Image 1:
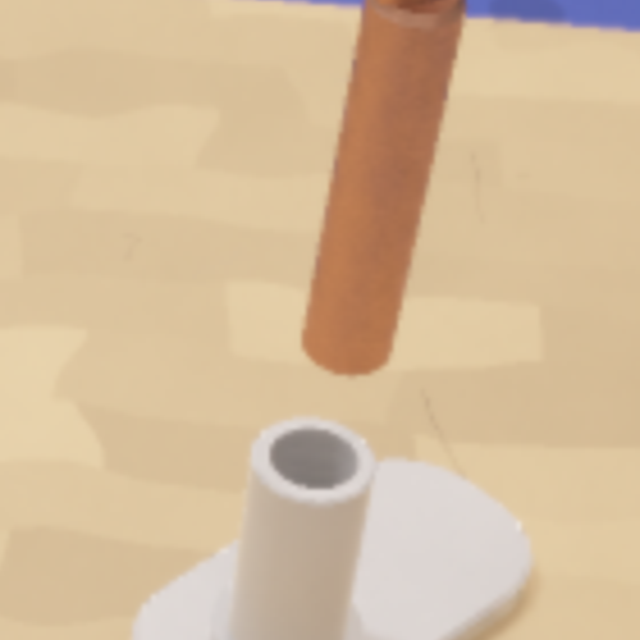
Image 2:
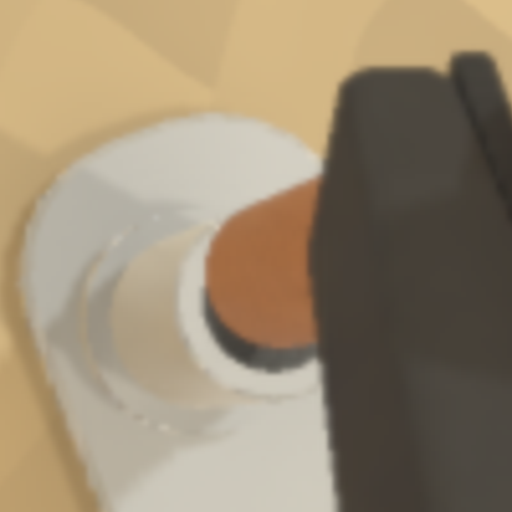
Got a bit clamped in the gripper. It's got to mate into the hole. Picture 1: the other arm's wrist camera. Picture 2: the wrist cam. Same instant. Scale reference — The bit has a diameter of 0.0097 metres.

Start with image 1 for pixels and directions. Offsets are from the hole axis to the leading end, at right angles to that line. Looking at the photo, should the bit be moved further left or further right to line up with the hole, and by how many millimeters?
Further left, 1 mm
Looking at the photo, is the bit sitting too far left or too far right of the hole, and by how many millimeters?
Too far right, 1 mm
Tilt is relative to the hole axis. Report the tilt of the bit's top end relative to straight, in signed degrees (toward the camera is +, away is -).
+2°
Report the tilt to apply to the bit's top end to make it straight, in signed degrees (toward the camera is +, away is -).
-2°
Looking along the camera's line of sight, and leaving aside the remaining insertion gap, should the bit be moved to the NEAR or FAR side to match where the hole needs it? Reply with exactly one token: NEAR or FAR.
FAR
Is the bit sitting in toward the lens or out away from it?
in
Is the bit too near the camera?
Yes
